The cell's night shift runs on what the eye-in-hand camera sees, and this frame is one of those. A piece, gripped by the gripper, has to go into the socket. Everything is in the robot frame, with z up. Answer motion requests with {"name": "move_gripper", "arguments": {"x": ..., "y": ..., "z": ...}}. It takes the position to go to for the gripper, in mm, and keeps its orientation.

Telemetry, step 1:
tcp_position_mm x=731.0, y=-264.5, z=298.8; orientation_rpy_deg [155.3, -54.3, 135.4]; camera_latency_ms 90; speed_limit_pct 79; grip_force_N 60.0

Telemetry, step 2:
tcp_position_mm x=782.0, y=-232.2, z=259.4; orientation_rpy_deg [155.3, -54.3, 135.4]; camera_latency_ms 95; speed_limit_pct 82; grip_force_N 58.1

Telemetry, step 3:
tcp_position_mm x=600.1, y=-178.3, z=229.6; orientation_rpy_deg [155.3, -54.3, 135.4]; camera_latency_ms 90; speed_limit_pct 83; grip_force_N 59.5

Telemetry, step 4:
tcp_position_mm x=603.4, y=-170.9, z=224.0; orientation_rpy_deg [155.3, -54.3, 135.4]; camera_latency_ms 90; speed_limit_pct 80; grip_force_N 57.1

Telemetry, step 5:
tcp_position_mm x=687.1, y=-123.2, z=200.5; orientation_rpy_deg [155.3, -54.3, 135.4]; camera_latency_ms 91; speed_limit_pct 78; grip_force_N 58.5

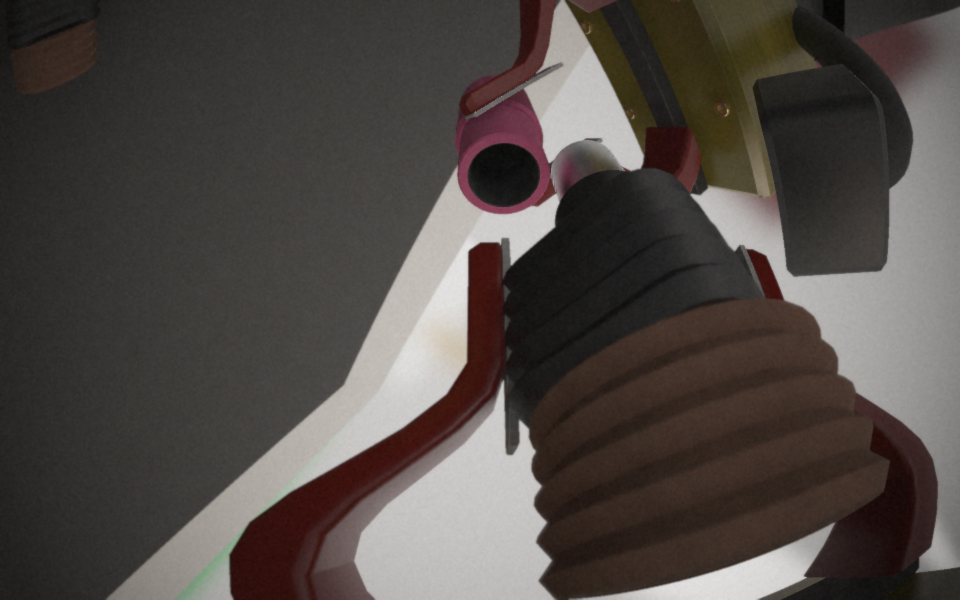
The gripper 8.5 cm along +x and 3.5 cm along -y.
{"name": "move_gripper", "arguments": {"x": 772.1, "y": -158.2, "z": 200.5}}
